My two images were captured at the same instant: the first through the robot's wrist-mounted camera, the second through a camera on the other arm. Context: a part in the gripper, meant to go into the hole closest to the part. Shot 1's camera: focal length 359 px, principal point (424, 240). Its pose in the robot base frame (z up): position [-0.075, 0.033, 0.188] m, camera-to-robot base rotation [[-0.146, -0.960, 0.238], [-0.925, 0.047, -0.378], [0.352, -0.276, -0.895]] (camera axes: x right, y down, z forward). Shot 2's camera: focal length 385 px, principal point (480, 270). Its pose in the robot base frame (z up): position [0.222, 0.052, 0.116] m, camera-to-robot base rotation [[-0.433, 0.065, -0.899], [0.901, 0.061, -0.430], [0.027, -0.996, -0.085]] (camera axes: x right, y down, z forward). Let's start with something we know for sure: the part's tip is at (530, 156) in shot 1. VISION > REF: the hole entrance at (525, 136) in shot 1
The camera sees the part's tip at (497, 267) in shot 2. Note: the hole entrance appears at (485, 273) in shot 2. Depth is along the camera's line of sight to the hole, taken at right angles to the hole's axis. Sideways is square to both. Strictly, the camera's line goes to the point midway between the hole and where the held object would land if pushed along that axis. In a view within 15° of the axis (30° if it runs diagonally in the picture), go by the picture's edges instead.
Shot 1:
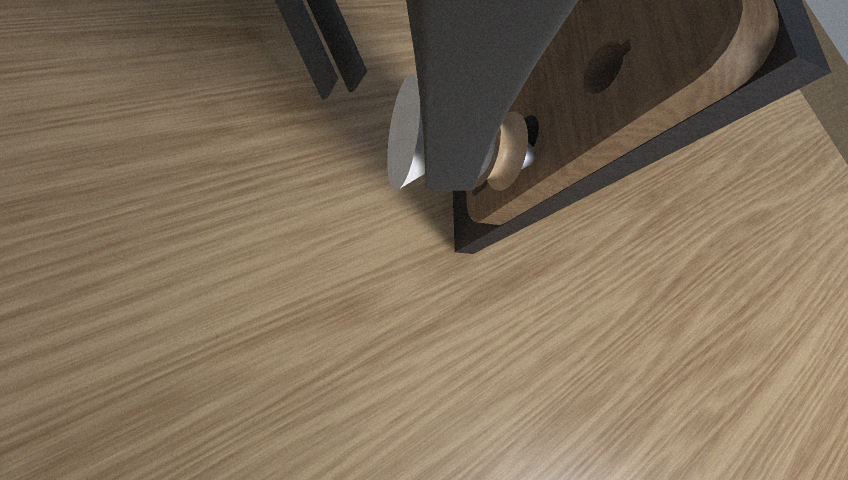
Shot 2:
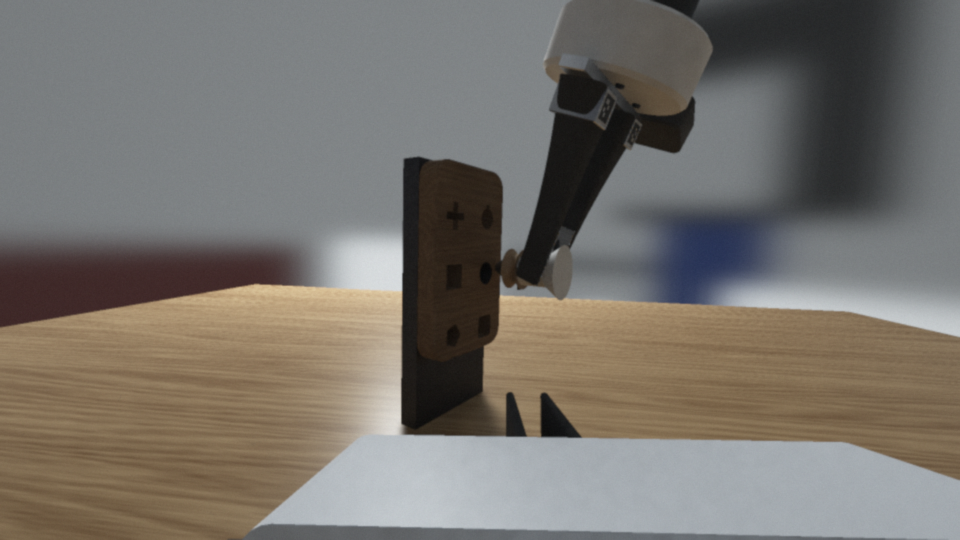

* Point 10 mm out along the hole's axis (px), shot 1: (502, 130)
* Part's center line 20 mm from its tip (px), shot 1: (480, 147)
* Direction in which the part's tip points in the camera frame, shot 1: [0.94, 0.07, 0.34]
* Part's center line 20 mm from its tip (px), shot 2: (523, 269)
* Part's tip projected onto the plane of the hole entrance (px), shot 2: (494, 267)
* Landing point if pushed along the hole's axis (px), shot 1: (534, 157)
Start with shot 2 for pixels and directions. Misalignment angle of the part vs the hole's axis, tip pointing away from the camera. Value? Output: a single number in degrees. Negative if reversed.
-2
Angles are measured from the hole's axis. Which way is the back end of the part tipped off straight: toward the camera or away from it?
The back end is tipped away from the camera.
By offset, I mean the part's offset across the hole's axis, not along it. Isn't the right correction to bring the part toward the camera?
Yes
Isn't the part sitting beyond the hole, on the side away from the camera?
Yes
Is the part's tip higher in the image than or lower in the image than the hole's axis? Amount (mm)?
5 mm higher
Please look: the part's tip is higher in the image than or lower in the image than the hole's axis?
Higher
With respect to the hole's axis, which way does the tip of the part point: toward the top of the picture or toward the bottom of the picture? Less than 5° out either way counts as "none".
none
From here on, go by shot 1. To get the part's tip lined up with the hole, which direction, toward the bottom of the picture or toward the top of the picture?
Up
